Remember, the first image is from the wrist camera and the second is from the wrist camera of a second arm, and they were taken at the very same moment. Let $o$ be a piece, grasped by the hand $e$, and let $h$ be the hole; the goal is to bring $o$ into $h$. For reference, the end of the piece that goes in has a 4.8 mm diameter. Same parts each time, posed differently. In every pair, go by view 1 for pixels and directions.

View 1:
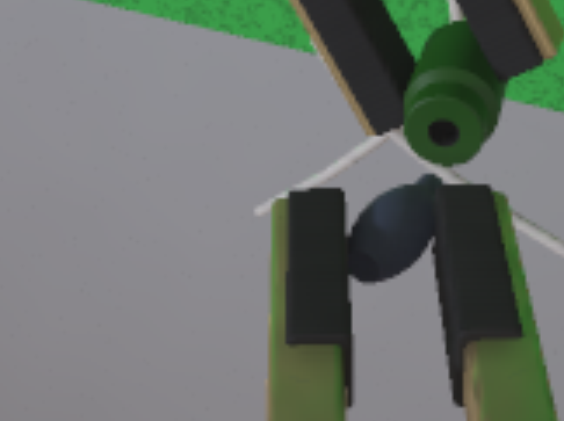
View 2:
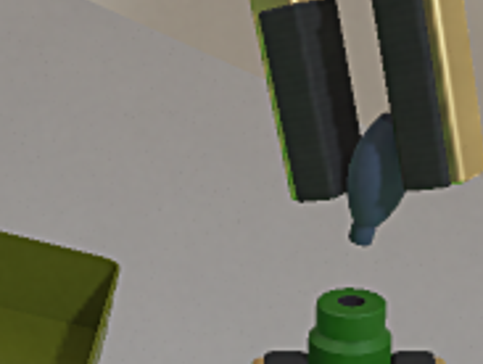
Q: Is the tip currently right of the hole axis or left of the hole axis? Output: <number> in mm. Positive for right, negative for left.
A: 0.8

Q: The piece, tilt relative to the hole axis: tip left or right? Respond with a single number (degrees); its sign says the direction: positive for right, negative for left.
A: 15
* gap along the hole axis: 11.9 mm

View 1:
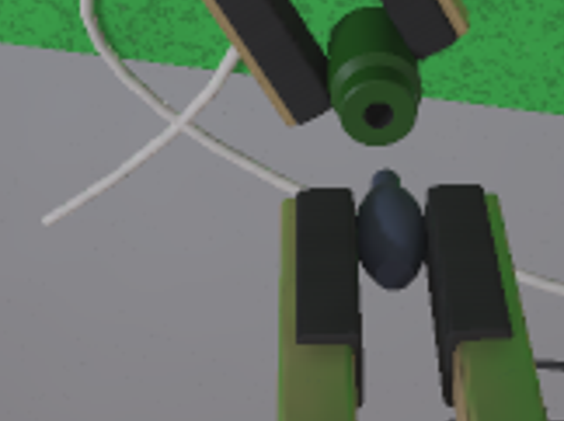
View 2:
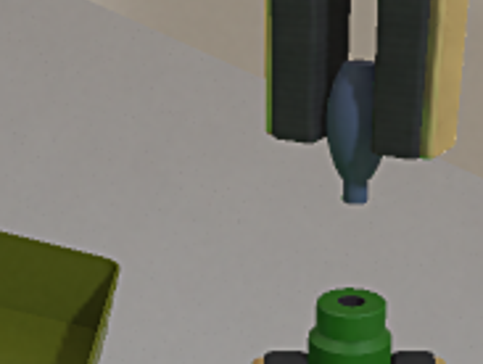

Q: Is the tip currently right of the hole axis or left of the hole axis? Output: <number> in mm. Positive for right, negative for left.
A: 0.0

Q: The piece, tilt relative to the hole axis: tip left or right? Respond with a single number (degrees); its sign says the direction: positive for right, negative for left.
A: 0
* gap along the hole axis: 20.7 mm
